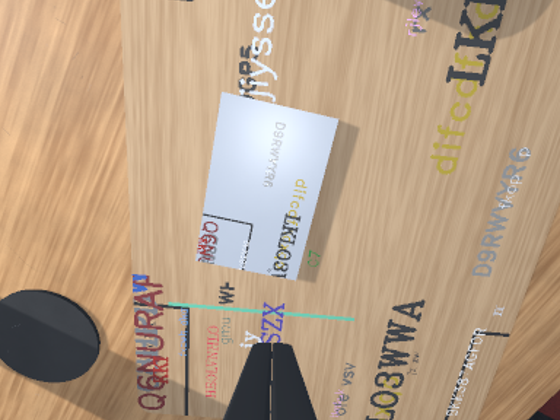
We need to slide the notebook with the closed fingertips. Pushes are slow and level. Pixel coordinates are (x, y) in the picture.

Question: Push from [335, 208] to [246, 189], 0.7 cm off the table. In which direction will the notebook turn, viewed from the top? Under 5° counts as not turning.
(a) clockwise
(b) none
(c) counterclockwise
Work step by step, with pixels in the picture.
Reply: In the picture, it goes mostly left.
The center of mass is at [262, 193].
The push's line passes through the center of mass.
Pushing left, through the center of mass, slides it with almost no turn.
Answer: b
